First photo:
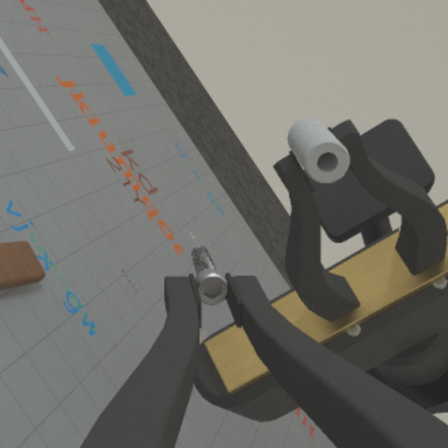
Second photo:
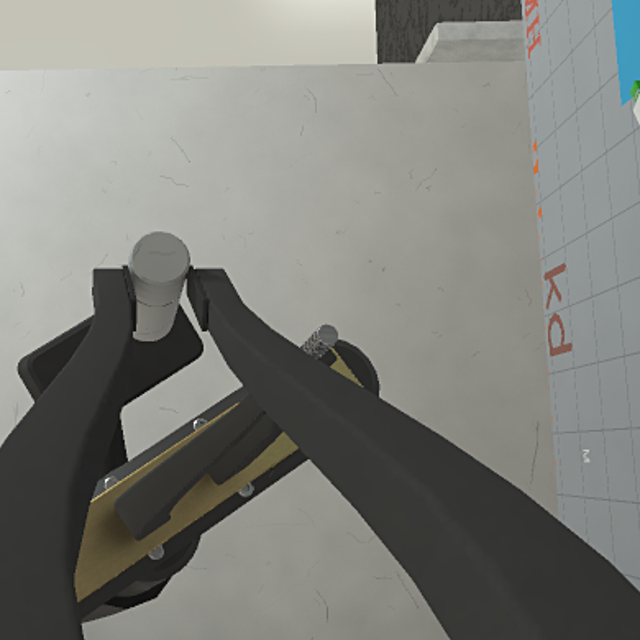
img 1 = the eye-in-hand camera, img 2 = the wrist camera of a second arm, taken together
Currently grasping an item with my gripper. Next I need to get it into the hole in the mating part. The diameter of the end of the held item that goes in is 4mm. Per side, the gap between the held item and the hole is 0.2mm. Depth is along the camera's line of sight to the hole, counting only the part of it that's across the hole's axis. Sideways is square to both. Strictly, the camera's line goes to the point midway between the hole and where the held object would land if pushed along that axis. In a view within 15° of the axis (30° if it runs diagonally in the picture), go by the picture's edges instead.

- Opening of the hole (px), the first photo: (327, 162)
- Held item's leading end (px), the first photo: (200, 254)
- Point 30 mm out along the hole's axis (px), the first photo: (362, 204)
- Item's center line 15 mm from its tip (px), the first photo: (207, 275)
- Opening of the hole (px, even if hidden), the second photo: (146, 317)
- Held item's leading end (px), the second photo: (328, 334)
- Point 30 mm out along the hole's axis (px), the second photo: (133, 375)
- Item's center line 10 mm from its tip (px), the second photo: (310, 351)
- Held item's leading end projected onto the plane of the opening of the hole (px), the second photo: (333, 325)
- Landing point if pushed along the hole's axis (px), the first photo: (198, 247)
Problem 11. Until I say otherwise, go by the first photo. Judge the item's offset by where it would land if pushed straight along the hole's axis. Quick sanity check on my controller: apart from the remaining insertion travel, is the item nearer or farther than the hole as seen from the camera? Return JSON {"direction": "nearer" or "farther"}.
{"direction": "farther"}
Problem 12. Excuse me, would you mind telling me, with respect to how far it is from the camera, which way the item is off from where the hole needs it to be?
Too far from the camera
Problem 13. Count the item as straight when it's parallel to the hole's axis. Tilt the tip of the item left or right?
Right
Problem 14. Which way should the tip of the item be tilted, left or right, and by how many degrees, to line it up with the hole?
Right, 4 degrees
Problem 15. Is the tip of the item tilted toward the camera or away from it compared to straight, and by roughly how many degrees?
Away from the camera, 4°
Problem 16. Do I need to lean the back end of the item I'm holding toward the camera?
No.
